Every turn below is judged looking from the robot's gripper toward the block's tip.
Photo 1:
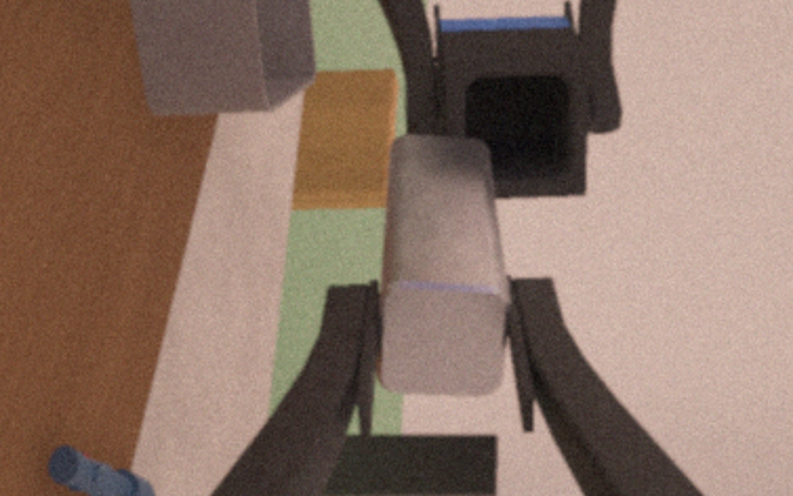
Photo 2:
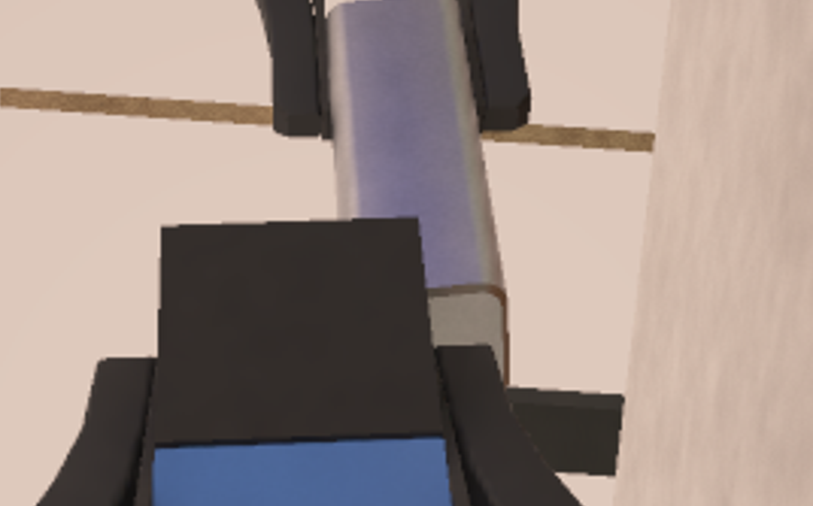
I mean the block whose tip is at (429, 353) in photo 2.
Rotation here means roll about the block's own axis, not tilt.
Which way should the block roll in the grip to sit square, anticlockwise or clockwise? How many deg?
anticlockwise, 6°
